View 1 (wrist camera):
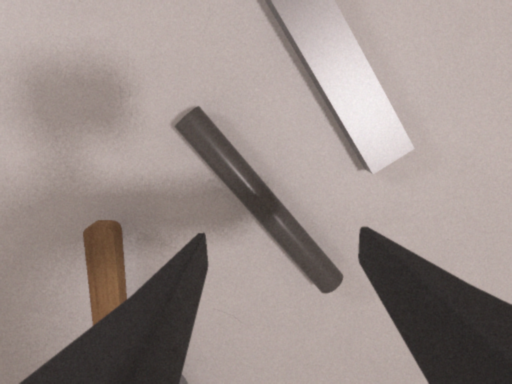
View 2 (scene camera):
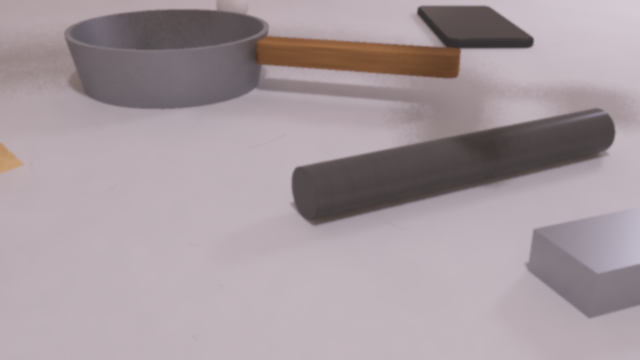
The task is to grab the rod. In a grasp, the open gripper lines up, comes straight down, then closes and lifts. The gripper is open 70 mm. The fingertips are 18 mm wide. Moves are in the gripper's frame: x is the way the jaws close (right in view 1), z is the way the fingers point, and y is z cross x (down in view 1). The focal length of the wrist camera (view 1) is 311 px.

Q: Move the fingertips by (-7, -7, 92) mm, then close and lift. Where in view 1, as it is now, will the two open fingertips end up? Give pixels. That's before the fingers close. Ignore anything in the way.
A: (216, 186) and (310, 183)

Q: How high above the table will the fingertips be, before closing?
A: 16 mm

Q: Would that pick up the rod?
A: No.
